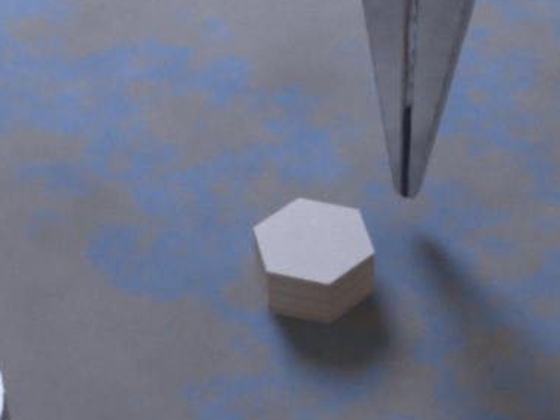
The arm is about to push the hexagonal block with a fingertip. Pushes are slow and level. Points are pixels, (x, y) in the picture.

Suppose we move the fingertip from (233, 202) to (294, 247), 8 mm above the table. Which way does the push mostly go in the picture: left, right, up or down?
right

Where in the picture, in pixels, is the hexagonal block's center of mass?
(313, 259)

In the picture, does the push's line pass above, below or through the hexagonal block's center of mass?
Through it

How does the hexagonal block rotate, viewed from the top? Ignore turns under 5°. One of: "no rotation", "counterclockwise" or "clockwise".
no rotation
